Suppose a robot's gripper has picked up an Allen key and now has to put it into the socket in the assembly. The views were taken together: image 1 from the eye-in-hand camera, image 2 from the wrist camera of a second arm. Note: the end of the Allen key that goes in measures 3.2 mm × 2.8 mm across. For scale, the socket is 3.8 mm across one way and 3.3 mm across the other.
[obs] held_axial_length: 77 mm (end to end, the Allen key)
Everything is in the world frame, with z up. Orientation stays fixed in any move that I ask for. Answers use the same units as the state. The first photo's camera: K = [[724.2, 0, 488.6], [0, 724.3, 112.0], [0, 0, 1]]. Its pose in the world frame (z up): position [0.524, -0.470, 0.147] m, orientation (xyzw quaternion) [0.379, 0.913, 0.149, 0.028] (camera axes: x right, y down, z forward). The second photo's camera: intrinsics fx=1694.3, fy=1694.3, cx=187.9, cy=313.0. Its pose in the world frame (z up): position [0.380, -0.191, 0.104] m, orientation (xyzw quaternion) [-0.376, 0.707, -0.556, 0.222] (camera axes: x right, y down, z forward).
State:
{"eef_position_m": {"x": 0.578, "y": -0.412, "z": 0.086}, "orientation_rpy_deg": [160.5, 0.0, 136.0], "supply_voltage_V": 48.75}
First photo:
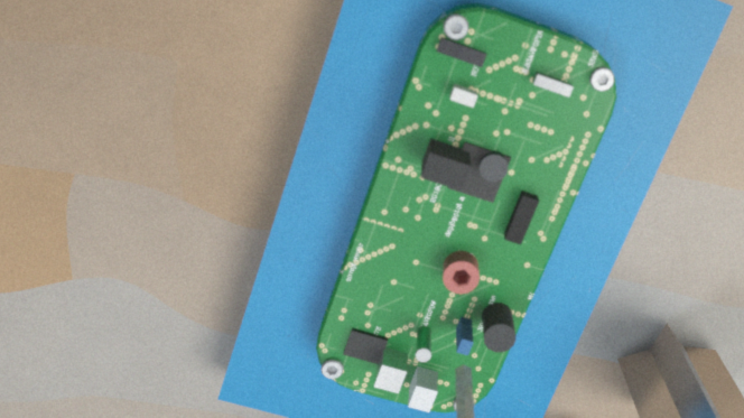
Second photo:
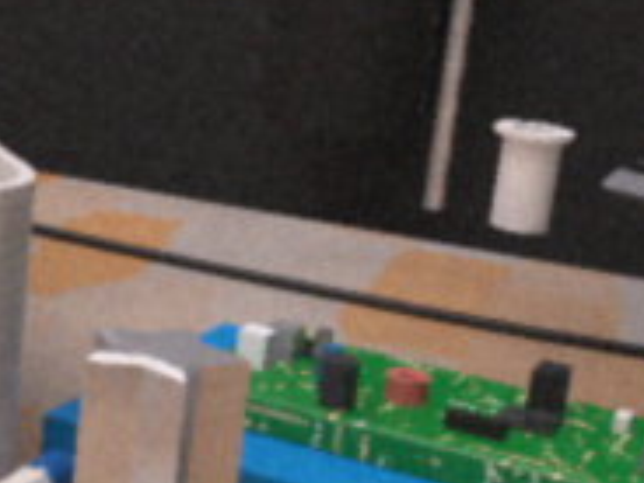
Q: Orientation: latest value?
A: [160.5, 0.0, 136.0]
